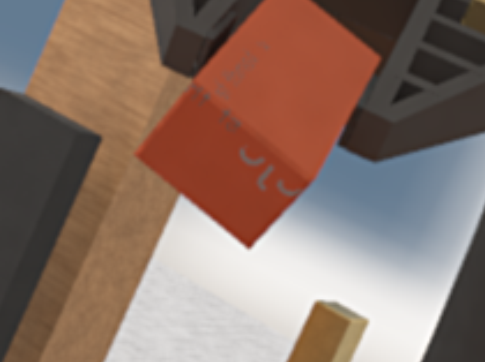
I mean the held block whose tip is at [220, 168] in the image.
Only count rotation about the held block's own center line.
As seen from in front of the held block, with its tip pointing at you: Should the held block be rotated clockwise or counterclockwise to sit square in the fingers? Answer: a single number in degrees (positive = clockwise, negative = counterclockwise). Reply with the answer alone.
-16

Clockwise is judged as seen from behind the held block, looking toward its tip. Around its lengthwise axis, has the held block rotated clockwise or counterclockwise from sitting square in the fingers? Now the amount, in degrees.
counterclockwise, 16 degrees
